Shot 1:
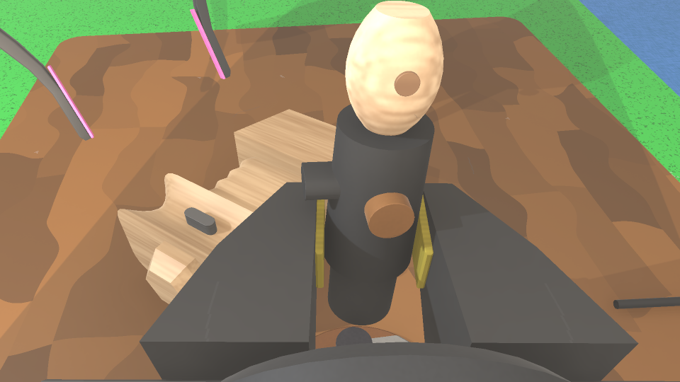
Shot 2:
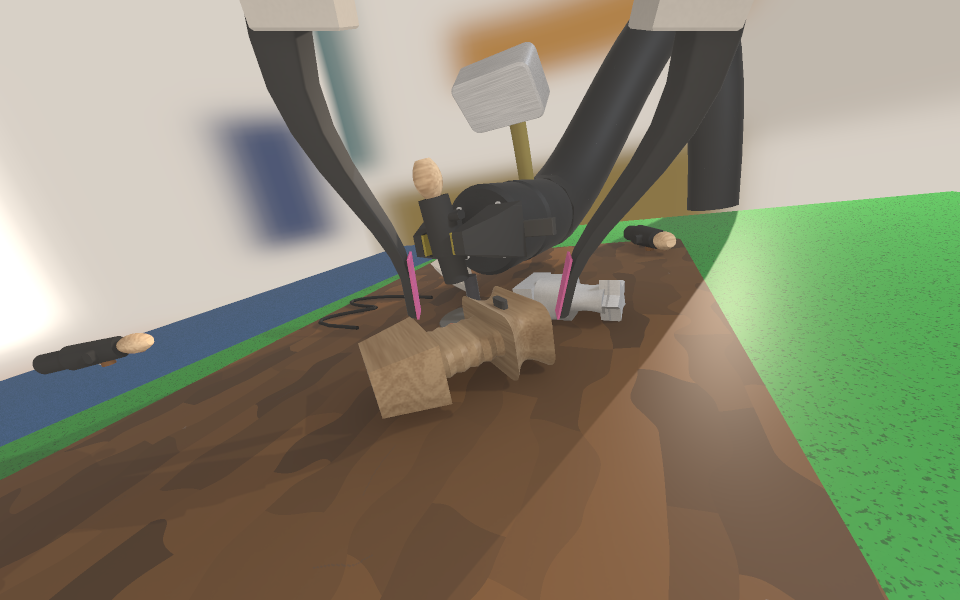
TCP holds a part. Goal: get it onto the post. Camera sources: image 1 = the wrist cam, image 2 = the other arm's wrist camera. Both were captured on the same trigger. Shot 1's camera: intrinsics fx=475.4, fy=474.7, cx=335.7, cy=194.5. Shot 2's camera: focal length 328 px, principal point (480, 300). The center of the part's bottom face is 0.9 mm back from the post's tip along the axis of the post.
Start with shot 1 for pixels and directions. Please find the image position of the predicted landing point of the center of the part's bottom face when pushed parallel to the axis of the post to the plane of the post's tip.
(359, 301)
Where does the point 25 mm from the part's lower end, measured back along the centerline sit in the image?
(369, 232)
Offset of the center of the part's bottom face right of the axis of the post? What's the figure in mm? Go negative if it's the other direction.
0
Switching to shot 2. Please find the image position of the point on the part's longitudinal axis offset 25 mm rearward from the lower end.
(446, 244)
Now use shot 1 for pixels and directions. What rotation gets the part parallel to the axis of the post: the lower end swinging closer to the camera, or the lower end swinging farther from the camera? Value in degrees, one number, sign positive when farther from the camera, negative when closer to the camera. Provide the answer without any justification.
5
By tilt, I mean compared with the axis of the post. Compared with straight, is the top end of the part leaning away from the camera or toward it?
Away
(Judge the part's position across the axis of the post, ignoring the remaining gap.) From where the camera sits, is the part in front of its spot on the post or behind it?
behind
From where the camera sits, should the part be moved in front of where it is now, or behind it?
in front
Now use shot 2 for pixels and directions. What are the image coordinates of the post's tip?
(469, 275)
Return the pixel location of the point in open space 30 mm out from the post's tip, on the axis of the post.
(461, 232)
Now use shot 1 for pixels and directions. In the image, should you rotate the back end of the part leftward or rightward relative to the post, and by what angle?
Leftward, 2°
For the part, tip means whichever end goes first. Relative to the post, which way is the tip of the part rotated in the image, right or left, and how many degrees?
Left, 2 degrees
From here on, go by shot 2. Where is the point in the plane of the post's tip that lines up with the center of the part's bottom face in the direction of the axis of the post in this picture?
(457, 281)
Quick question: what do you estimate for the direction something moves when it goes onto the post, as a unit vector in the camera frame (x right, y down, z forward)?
[0.17, 0.93, 0.32]
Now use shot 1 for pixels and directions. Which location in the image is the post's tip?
(354, 343)
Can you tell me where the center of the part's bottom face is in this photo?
(359, 299)
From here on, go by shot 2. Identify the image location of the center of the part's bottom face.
(457, 279)
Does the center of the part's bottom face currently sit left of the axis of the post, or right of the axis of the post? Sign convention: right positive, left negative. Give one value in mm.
-9
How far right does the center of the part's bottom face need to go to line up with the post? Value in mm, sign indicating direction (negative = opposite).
9
